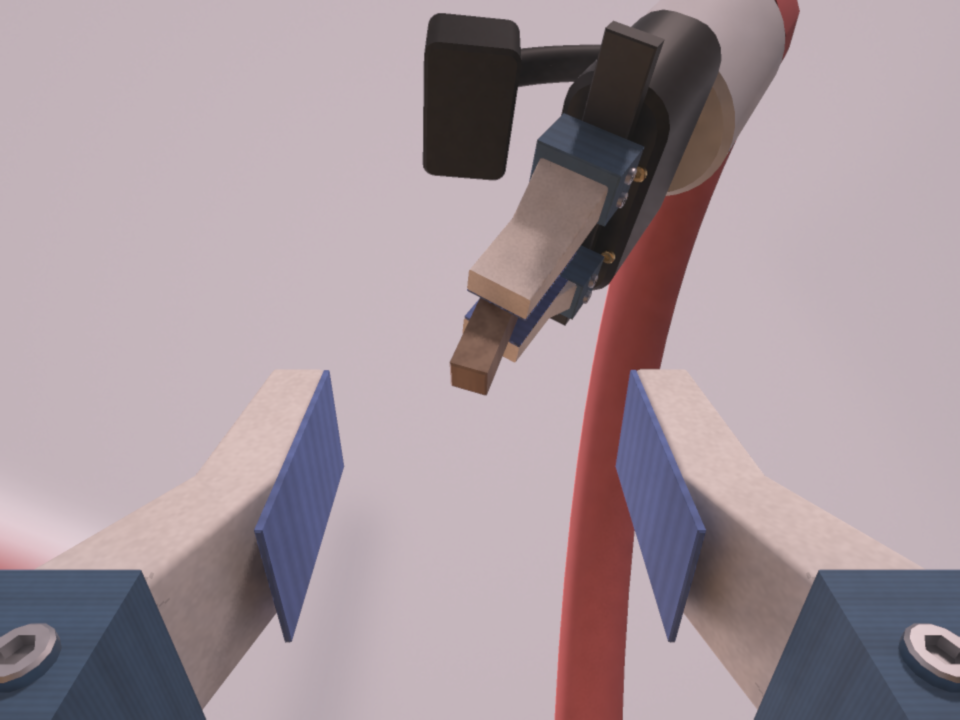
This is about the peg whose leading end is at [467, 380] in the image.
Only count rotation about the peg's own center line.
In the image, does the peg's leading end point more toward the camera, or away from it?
Toward
